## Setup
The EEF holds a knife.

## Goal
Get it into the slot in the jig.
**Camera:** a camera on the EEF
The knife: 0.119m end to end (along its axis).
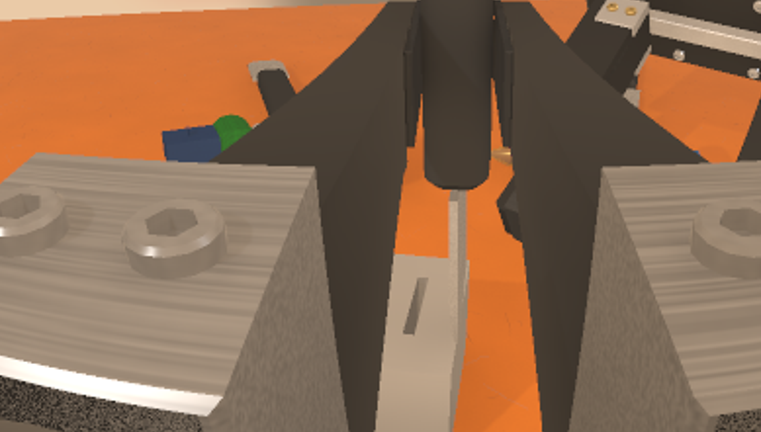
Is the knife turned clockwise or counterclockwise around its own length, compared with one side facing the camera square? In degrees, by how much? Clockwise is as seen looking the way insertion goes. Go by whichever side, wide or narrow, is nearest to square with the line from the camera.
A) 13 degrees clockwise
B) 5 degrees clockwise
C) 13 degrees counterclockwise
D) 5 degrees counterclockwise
B
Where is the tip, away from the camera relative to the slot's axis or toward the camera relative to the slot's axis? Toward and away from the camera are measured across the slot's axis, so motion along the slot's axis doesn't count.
toward
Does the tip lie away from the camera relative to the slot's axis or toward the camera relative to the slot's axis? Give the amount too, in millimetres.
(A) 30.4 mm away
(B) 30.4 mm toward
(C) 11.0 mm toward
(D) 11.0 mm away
C
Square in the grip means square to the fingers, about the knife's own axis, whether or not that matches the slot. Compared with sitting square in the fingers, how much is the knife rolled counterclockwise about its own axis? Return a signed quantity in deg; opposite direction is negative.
-5
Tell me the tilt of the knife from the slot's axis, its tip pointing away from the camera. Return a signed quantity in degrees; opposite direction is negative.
2
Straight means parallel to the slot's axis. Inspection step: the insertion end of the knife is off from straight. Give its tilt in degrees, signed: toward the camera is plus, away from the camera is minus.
-2°
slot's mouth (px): (416,304)
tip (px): (458,321)
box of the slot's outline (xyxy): [402, 277, 428, 334]
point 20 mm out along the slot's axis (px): (416,237)
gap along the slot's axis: 3.5 mm
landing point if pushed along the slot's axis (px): (458,332)
